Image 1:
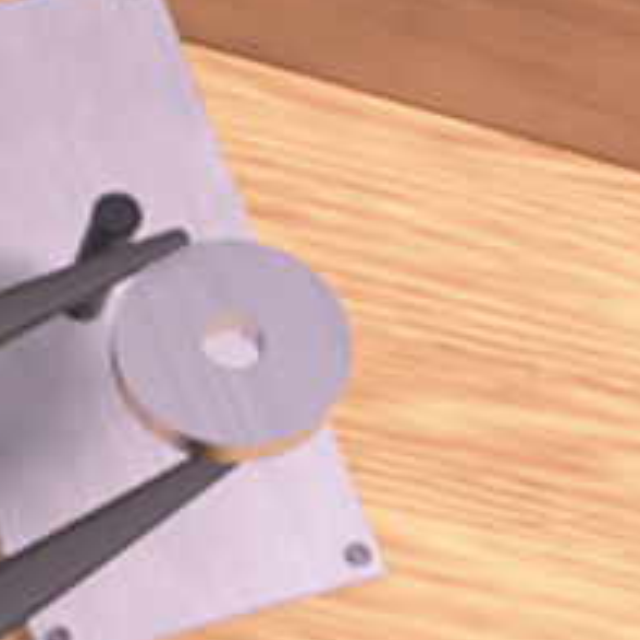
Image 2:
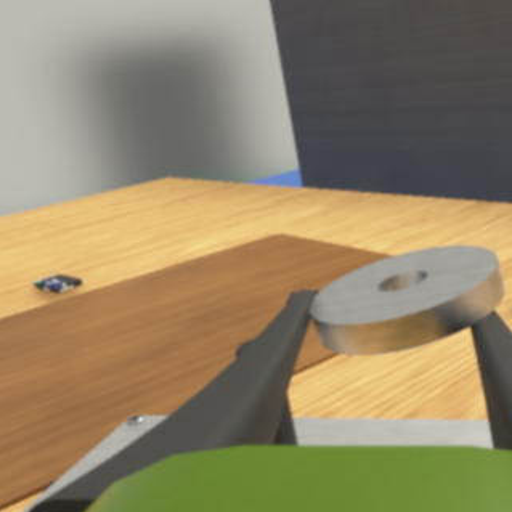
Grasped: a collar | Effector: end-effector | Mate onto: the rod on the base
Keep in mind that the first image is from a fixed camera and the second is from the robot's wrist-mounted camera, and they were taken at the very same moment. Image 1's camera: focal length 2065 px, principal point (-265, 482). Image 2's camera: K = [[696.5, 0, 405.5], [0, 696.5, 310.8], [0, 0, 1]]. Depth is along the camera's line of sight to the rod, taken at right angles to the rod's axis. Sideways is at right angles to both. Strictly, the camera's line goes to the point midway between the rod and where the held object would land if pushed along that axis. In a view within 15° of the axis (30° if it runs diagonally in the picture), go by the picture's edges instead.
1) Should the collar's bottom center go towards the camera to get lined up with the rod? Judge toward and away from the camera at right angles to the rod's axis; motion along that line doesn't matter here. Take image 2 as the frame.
no

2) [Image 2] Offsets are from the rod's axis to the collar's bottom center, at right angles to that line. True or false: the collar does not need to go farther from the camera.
False

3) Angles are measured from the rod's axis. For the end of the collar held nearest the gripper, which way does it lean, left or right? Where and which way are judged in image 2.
left

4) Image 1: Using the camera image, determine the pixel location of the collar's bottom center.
(227, 359)

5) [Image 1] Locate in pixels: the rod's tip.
(118, 212)

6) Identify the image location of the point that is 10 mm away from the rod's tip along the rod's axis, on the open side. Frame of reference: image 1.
(127, 190)

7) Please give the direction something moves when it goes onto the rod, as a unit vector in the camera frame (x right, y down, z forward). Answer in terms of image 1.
[0.00, 0.32, 0.95]

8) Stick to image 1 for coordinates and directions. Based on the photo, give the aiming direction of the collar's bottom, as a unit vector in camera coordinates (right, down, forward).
[0.07, 0.43, 0.90]

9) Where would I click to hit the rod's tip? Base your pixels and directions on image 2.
(255, 345)

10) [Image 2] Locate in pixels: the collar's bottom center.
(410, 310)

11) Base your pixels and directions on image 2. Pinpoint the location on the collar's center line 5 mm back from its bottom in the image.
(405, 291)

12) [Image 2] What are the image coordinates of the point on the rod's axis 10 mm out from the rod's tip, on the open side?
(247, 306)

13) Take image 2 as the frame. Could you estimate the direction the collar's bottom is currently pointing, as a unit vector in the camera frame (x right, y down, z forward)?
[0.26, 0.90, 0.35]

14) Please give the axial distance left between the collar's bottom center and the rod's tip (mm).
4 mm

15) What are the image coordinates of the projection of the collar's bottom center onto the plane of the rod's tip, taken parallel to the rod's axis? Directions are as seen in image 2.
(413, 327)

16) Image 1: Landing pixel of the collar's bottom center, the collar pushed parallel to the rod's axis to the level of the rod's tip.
(222, 367)
